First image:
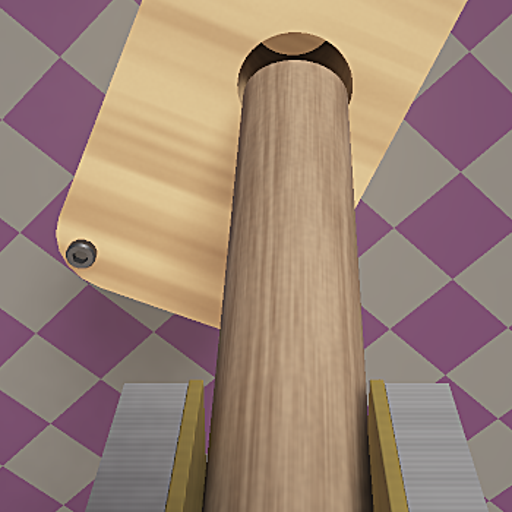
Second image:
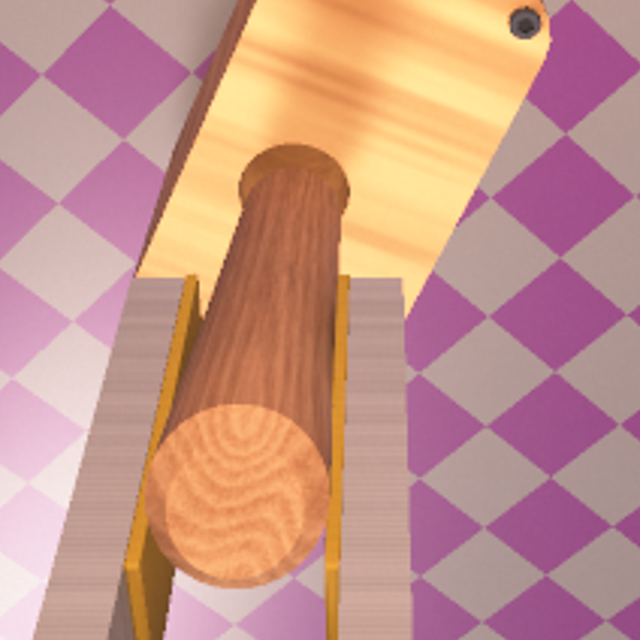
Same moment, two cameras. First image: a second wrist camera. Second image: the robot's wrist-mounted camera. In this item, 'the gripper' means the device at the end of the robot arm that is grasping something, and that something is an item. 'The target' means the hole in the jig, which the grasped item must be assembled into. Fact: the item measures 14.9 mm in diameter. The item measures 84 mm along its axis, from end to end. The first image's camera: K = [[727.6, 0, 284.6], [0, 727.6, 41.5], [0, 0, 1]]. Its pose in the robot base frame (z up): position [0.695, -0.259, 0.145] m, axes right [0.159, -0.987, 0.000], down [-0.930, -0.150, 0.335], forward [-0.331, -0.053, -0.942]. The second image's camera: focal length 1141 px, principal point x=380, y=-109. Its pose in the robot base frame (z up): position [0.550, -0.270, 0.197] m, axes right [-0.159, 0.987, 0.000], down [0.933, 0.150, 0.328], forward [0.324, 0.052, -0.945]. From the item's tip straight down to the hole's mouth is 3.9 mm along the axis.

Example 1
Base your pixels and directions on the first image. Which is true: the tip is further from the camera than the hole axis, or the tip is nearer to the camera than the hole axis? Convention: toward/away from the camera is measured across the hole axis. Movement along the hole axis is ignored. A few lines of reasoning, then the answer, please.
The first image: tip at x=295, y=90, hole at x=295, y=86
The second image: tip at x=292, y=213, hole at x=294, y=192
Let g be the gap along the axis, d the offset away from the first image's camera, and s the offset to the right in the first image
s ≈ 0.0 mm
In the first image it looks 0.5 mm out along the axis: 0.39 g + 0.92 d = 0.5
In the second image it looks 3.1 mm out along the axis: 0.56 g - 0.82 d + 0.14 s = 3.1
Solving: g = 3.9 mm, d = -1.1 mm
Answer: Nearer
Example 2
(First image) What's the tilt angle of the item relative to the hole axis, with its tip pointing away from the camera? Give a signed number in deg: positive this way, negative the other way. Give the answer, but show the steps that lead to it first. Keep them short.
Tip at x=295, y=90
50 mm back along its center line: x=288, y=467
If it were straight, that would be at x=303, y=342
The difference has a component of 151.3 px further from the camera
At about 9.13 px/mm, that's 151.3 / 9.13 = 16.6 mm
Its rear end leans asin(16.6 / 50) = 19° that way, so its tip points nearer to the camera
Answer: -19
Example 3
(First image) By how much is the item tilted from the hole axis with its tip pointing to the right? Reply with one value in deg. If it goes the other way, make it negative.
2
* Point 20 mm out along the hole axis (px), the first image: x=297, y=150
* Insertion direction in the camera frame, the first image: [0.00, -0.34, 0.94]
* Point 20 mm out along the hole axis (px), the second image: x=283, y=275
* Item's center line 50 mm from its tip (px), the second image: x=267, y=341
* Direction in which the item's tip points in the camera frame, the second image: [-0.02, 0.00, 1.00]
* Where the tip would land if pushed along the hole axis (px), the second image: x=294, y=198
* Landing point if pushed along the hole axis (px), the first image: x=295, y=79
